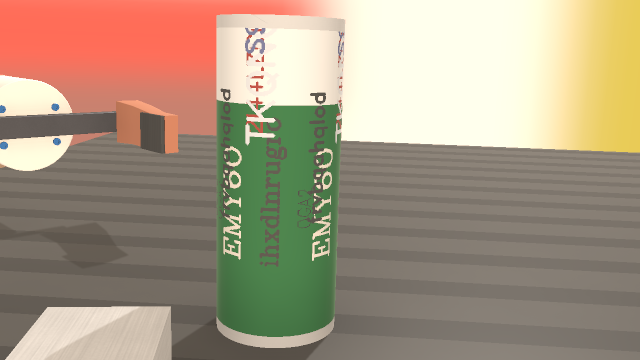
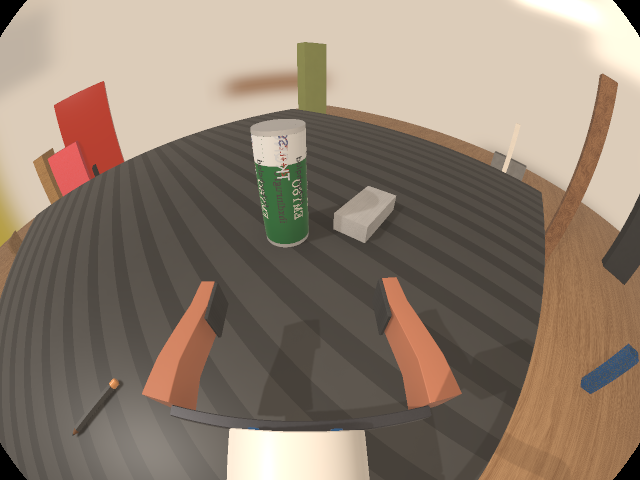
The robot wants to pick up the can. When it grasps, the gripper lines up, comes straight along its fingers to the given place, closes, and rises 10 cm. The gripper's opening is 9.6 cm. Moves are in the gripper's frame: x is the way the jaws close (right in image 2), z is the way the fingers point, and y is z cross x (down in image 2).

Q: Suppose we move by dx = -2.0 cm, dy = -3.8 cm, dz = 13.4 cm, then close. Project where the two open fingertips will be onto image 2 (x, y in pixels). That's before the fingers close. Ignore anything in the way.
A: (232, 158) and (328, 153)

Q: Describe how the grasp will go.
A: It's held firmly, and lifts cleanly.
